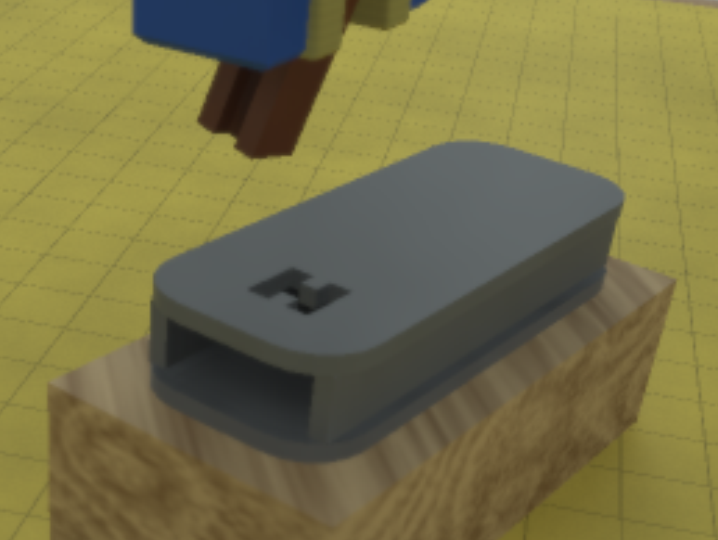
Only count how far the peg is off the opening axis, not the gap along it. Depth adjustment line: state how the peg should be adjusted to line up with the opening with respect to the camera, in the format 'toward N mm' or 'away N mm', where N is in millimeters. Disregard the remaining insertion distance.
toward 6.5 mm

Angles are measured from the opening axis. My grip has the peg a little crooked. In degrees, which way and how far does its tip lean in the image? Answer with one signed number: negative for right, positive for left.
17°

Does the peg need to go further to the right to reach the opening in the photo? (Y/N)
Y
